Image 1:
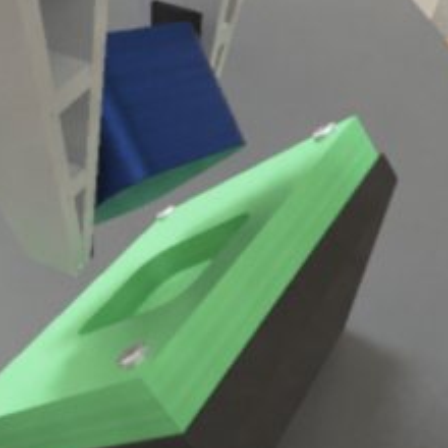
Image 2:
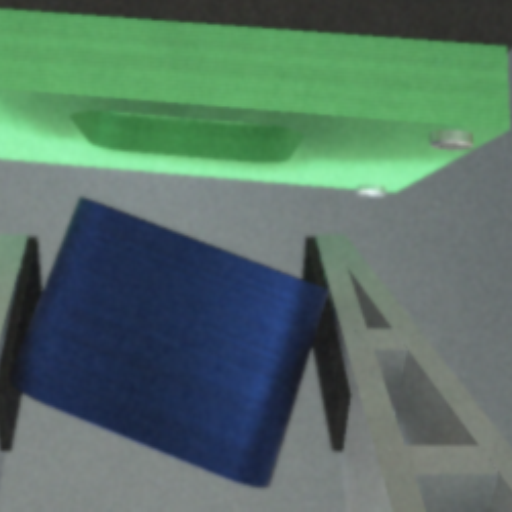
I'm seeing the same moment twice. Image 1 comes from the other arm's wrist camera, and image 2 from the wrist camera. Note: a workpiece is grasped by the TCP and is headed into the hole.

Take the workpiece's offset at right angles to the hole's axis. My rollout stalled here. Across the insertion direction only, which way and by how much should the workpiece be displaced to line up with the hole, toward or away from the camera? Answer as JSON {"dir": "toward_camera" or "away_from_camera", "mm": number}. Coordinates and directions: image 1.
{"dir": "away_from_camera", "mm": 9.8}
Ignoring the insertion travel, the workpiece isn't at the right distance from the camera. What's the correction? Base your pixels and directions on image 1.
Move it farther from the camera.
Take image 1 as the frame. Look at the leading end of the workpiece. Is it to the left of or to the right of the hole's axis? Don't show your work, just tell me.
Right
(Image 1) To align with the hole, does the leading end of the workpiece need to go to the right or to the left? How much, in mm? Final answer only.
Left, 5.4 mm
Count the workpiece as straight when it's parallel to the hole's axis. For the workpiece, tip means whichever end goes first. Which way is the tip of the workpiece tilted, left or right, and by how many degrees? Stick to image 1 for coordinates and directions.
Left, 9 degrees
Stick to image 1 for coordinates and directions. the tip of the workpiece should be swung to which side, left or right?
right
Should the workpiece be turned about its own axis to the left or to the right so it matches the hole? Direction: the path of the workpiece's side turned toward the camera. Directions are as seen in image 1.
Right
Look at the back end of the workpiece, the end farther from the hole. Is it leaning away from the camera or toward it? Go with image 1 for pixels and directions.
Away
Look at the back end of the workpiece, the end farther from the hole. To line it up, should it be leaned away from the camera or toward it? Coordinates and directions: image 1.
Toward it
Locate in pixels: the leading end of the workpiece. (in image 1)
(142, 195)
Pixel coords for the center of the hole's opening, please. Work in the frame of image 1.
(162, 273)
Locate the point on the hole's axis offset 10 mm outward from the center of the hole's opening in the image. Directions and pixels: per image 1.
(133, 232)
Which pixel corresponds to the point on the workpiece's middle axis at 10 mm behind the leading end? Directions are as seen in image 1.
(118, 143)
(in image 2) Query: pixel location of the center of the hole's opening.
(187, 139)
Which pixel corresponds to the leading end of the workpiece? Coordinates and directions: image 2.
(199, 244)
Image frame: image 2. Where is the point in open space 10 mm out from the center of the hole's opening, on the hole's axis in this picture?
(181, 206)
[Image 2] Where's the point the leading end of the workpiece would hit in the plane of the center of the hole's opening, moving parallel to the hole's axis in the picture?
(208, 128)
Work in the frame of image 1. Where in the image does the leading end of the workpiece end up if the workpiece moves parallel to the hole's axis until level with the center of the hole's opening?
(192, 267)
